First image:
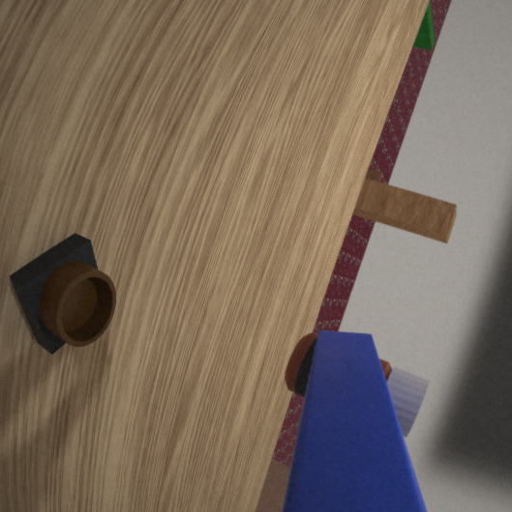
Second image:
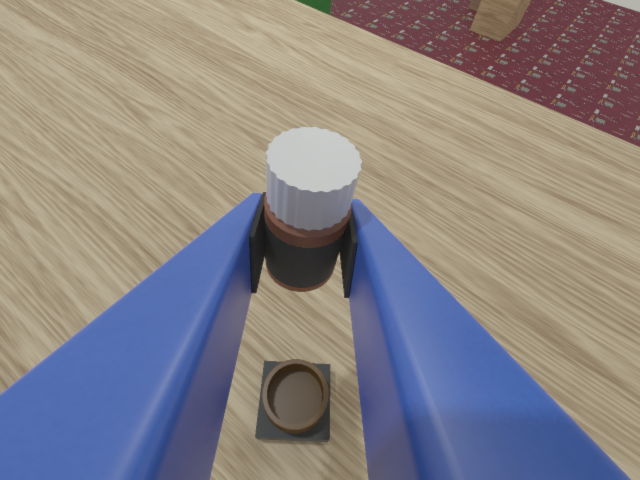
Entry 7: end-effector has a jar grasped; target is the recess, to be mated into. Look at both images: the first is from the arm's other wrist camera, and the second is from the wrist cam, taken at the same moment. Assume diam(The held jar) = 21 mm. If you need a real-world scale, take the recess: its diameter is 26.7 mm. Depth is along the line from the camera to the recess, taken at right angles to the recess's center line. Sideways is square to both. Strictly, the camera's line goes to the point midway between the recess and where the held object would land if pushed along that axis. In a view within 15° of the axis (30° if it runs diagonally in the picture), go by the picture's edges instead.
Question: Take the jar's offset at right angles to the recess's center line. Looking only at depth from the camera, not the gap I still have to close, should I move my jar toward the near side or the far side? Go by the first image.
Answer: Toward the near side.
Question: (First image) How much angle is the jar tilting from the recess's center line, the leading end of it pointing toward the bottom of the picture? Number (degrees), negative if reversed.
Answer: -1.0
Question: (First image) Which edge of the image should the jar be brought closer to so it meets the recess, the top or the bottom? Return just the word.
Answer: bottom
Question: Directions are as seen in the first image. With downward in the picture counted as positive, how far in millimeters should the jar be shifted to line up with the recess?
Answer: +17.2 mm
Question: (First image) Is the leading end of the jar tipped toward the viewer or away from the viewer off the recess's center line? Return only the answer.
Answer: Toward
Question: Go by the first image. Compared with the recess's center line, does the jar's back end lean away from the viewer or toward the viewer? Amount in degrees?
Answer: Away, 2.6°
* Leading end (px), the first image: (296, 359)
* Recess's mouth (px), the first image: (88, 309)
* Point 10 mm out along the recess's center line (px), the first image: (104, 319)
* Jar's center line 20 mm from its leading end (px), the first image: (352, 382)
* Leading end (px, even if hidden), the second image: (299, 264)
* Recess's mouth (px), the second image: (295, 392)
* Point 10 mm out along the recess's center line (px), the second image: (295, 387)
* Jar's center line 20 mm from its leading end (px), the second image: (305, 223)
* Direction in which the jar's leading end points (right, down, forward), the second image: [-0.12, 0.57, 0.81]
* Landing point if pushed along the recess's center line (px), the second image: (296, 349)
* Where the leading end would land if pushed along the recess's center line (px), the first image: (123, 280)
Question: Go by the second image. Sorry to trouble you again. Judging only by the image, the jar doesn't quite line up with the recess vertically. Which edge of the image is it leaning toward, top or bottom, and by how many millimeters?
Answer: Top, 20.4 mm
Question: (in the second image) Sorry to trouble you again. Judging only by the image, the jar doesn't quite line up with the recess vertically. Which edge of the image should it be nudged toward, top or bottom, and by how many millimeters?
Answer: Bottom, 20.4 mm
